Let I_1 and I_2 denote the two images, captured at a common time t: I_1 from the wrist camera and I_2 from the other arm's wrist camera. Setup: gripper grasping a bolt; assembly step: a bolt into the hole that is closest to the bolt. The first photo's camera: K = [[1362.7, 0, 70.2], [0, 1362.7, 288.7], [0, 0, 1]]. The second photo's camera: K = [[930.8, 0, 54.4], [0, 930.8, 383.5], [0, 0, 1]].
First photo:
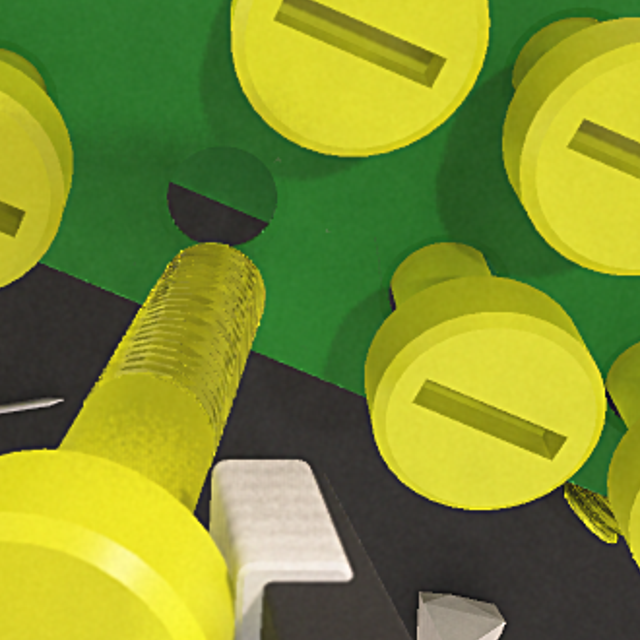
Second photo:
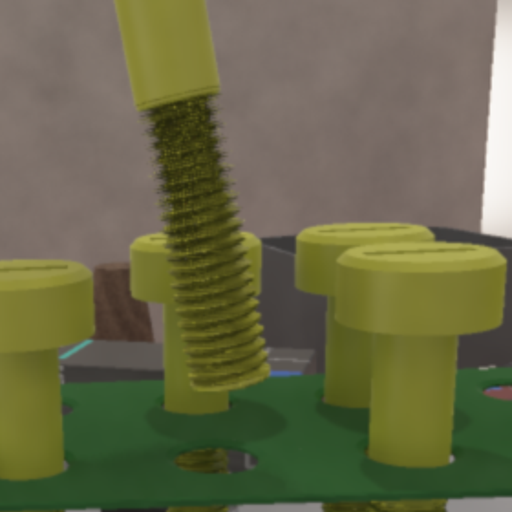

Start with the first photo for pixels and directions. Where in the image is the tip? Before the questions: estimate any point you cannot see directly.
(213, 291)
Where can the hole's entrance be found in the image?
(221, 200)
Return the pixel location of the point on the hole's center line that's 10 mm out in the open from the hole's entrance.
(221, 223)
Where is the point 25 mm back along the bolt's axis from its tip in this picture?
(185, 350)
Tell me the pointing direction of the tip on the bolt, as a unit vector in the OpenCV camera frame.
[0.24, -0.31, 0.92]
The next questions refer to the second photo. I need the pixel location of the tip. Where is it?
(230, 381)
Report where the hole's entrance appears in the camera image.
(215, 455)
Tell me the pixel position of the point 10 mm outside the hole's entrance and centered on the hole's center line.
(215, 409)
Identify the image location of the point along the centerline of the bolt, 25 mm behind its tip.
(206, 253)
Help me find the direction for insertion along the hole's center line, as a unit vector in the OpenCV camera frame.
[0.05, 0.96, 0.27]
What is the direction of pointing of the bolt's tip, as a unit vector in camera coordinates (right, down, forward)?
[0.22, 0.95, 0.21]
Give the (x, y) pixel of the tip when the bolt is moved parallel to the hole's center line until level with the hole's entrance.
(230, 468)
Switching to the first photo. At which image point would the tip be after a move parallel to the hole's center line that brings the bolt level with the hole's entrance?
(213, 245)
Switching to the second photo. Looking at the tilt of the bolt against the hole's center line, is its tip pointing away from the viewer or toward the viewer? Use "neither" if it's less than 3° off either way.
neither
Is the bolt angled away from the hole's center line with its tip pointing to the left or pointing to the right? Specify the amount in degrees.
right, 10°
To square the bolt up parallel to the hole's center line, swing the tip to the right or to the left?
left
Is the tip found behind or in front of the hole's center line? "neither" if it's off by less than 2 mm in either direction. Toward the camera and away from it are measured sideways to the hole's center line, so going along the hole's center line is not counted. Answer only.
in front
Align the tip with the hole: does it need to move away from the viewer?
yes
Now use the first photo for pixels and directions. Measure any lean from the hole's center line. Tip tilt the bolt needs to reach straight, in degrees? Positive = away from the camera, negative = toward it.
-6°
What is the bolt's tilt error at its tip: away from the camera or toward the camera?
The tip is off by 6° away from the camera.
